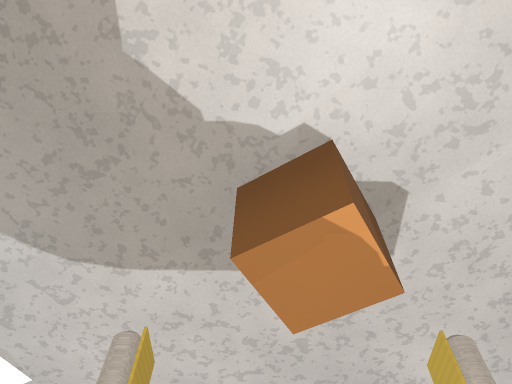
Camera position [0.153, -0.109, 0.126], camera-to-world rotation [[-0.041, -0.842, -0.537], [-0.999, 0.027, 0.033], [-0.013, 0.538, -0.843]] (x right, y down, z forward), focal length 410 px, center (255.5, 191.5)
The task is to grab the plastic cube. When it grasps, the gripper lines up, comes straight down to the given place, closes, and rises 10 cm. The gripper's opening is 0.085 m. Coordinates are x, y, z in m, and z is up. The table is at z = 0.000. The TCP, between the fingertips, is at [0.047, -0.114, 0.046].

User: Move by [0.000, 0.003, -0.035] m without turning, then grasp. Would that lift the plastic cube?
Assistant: No.
